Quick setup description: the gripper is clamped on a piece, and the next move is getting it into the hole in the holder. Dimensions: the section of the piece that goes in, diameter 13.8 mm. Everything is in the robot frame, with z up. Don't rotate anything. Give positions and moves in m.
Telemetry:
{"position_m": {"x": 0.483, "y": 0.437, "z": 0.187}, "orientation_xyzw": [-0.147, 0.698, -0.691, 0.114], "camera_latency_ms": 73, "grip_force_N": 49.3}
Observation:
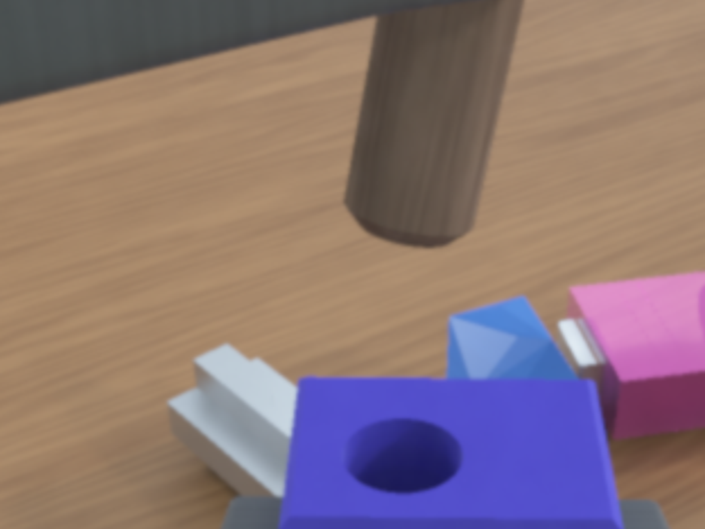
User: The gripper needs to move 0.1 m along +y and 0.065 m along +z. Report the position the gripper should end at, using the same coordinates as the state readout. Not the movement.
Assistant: {"x": 0.483, "y": 0.537, "z": 0.252}
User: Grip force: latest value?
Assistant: 49.3 N
